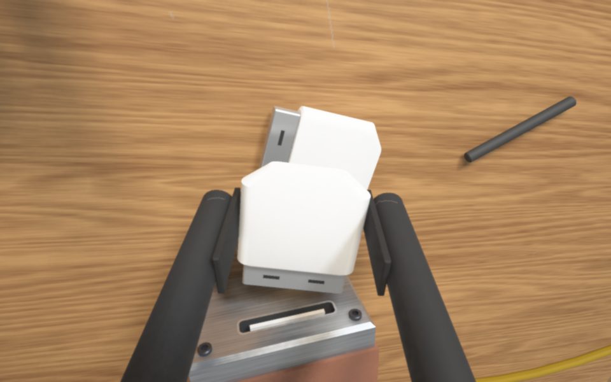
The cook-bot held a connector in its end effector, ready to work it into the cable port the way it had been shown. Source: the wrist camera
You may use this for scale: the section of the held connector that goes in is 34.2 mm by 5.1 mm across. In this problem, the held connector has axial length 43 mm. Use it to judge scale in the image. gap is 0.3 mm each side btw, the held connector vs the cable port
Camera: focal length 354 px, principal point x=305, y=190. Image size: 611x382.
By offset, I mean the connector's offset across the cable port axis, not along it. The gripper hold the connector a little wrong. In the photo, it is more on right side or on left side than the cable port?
Right side
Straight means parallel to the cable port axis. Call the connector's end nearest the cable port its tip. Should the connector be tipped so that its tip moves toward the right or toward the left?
Its tip should move toward the right.
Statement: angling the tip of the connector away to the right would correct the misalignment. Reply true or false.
true
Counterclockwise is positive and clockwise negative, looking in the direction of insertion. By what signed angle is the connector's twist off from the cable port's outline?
-13.9°
